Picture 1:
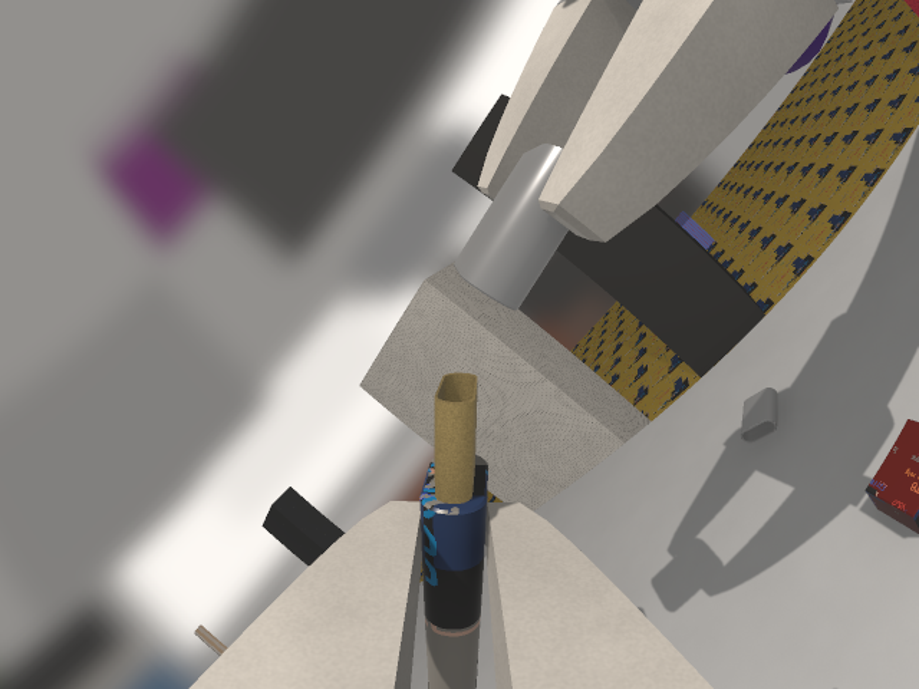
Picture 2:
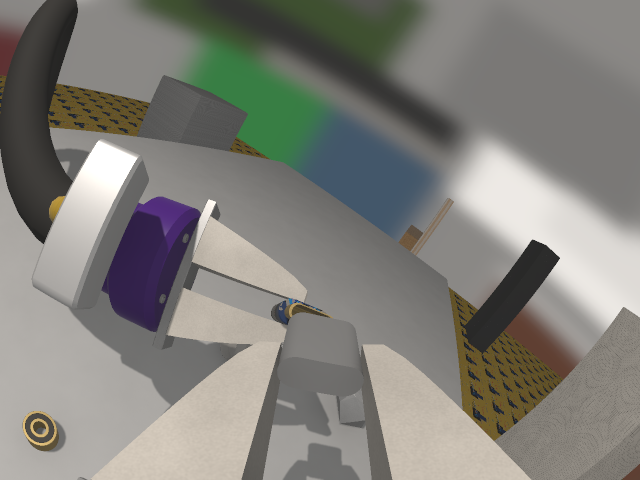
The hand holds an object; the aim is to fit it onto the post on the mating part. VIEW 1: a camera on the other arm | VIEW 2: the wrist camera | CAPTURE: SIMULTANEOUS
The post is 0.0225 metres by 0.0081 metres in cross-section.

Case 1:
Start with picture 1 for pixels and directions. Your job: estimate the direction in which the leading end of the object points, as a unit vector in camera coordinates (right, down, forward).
[-0.52, 0.82, 0.22]

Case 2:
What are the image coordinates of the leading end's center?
[482, 285]

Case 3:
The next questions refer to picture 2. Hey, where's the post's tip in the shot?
[311, 317]

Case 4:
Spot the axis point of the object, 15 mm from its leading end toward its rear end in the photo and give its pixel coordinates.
[321, 351]

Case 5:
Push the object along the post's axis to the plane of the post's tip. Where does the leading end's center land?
[312, 328]

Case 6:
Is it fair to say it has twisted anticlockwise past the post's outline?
Yes

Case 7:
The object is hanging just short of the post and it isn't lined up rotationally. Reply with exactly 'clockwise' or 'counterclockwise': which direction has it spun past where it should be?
counterclockwise

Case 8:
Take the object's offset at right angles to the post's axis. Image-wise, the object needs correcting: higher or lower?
Higher

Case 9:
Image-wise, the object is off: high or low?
Low

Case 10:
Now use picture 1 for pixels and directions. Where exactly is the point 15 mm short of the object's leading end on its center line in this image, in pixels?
[520, 224]

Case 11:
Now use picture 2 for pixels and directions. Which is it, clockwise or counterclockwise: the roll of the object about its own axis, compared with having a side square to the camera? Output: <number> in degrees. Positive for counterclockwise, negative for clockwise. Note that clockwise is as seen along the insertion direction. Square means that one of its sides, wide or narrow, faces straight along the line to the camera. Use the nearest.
-12

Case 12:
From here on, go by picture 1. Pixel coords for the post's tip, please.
[457, 386]

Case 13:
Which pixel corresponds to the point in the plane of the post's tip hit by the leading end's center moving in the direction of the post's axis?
[480, 384]

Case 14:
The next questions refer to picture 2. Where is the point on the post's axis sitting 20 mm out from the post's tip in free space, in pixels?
[321, 317]

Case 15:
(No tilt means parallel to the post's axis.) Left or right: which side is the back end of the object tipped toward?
Left

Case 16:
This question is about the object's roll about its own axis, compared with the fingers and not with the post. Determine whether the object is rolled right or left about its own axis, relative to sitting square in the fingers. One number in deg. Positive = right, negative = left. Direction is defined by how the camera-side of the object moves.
12

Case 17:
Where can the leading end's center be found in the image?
[322, 330]

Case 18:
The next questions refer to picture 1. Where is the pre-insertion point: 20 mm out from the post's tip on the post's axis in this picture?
[458, 292]

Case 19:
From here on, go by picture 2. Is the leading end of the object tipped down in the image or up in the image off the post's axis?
up

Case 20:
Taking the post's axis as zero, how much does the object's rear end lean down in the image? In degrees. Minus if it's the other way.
28

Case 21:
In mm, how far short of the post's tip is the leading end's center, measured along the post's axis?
21 mm

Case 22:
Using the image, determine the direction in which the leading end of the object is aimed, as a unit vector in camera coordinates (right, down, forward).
[0.02, -0.24, 0.97]

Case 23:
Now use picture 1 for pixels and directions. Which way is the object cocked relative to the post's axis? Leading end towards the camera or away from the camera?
away

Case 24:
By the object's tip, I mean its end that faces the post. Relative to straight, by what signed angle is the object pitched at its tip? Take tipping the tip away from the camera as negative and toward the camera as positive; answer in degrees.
-3°
